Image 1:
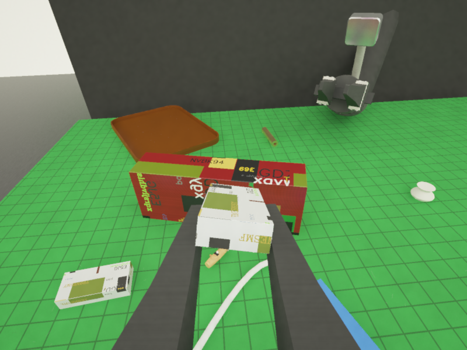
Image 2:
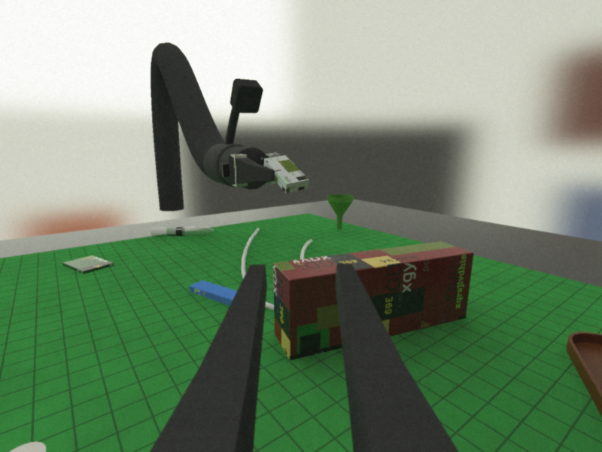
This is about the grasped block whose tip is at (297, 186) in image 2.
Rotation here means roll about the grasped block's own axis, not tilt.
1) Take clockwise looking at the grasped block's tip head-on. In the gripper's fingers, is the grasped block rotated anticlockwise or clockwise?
Anticlockwise
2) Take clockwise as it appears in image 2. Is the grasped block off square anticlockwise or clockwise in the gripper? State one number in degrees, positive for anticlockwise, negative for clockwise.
7
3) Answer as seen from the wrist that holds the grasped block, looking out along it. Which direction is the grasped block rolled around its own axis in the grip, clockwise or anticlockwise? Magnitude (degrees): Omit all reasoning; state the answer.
7° clockwise
